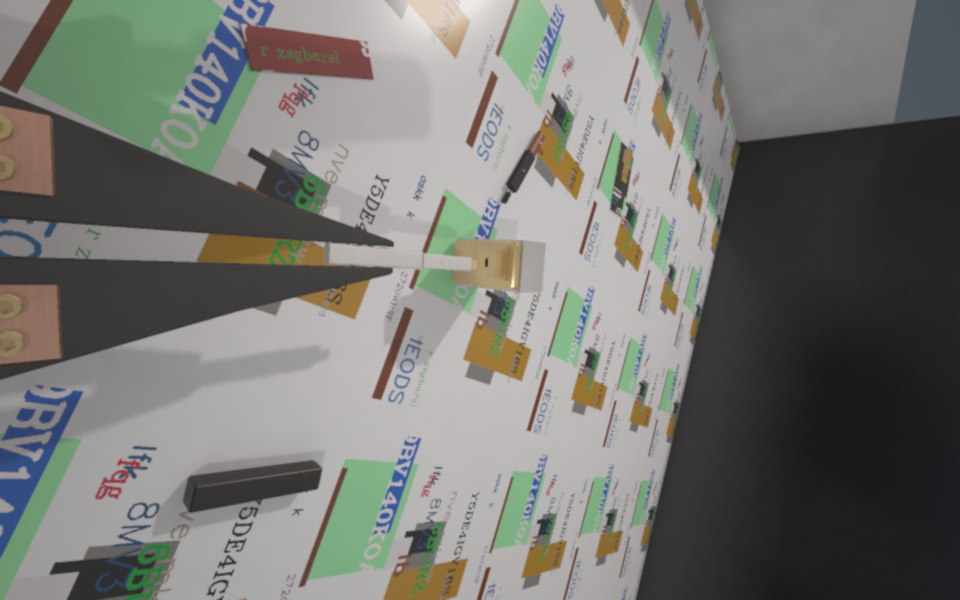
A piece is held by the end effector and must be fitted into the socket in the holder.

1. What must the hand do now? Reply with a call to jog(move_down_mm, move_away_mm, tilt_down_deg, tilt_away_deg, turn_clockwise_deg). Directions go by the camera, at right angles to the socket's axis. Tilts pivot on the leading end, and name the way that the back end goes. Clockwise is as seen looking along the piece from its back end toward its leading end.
jog(-1.4, 14.4, 1, 3, 0)
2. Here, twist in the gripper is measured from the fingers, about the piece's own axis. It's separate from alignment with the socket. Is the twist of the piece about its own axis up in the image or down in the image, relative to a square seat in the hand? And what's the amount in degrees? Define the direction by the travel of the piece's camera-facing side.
Hard to tell from this view: probably between 27.0° up and 14.0° down. I'd look again from closer, or from another side.
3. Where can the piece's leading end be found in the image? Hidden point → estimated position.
(475,264)
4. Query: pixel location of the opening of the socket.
(486,262)
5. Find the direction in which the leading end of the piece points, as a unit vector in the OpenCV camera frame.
[0.64, -0.02, 0.77]
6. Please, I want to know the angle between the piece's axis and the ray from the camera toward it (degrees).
40.8
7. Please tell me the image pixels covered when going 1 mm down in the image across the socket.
1.8
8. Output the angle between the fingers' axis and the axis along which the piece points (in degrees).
2.9
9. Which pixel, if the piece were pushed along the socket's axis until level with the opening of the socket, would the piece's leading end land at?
(506,266)
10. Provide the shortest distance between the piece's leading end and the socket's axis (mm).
15
